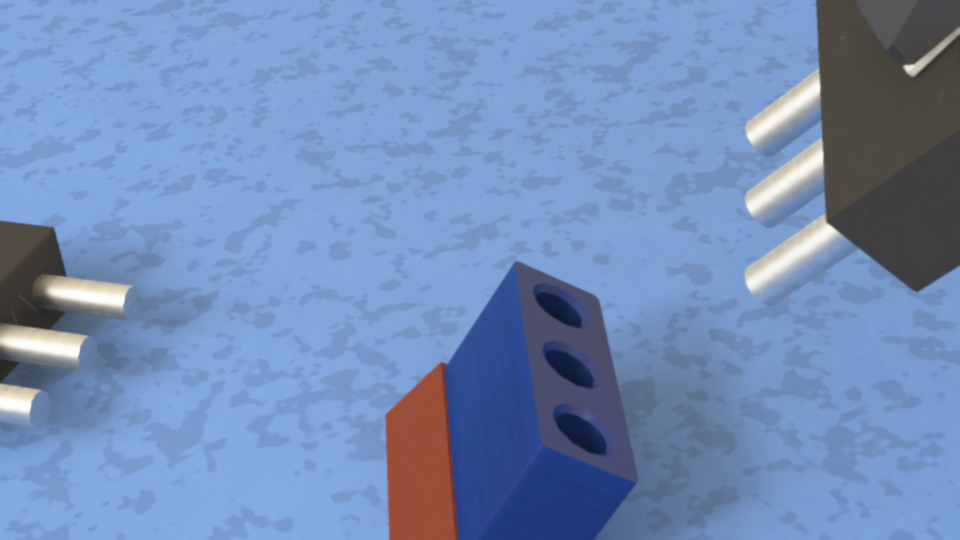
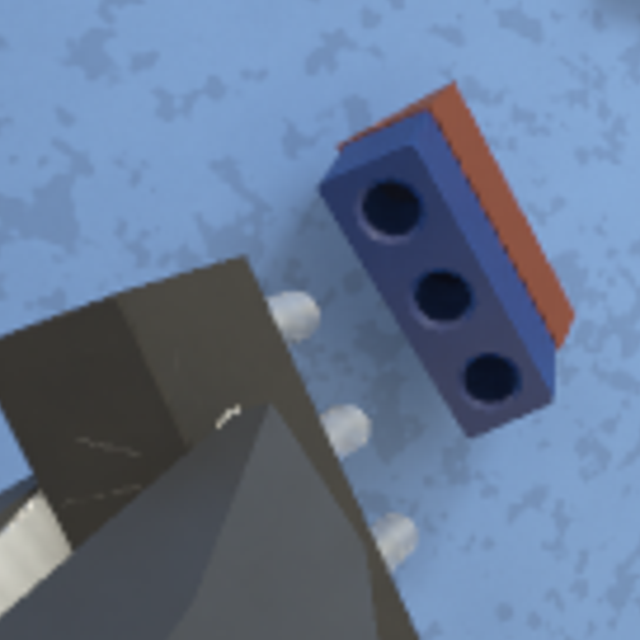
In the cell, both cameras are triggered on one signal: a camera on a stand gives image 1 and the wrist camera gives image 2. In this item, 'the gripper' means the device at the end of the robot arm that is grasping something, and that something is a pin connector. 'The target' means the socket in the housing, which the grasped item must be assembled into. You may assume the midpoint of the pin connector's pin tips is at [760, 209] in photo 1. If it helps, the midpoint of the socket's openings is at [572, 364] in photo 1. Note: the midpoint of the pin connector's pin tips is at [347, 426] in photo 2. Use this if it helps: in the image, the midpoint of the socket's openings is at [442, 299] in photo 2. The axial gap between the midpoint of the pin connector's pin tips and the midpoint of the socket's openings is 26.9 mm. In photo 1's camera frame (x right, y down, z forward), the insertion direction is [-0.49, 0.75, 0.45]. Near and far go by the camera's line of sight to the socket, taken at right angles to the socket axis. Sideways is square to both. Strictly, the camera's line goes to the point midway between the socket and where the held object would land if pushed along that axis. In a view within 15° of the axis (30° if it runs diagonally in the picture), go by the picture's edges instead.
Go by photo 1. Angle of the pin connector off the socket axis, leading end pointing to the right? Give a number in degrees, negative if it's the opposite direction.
-16
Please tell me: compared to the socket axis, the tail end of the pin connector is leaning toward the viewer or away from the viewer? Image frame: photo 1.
toward
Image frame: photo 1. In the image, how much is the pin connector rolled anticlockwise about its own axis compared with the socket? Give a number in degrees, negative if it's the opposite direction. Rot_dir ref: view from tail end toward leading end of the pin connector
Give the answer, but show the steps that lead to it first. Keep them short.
Across its leading end, its midline runs from [746, 198] to [774, 220]
Matched to the socket, that would run from [746, 199] to [774, 219]
So it's rolled about 2° clockwise
So: -2
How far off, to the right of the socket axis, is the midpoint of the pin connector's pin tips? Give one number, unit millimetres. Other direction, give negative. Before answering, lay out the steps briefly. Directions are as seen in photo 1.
Leading end at [760, 209], socket at [572, 364]
Gap along the axis ≈ 26.9 mm
Pushed straight in, it lands at [629, 388]
Its miss has a component of 60.7 px to the right
Scale that way ≈ 8.78 px/mm
Offset = 60.7 / 8.78 = 6.9 mm
So: 6.9
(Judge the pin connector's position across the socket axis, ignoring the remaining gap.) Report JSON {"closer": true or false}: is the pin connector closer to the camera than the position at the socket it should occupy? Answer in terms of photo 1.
{"closer": false}
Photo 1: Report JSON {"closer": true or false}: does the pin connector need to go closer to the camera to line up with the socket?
{"closer": true}
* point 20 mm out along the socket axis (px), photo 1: [666, 230]
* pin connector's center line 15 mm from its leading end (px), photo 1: [866, 133]
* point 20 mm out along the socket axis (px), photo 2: [425, 367]
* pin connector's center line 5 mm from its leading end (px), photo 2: [323, 442]
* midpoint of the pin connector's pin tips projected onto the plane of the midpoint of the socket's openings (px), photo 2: [382, 326]
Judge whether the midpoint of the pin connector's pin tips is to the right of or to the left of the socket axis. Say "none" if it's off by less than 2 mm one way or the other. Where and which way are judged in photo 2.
left
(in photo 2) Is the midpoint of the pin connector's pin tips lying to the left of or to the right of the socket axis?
left
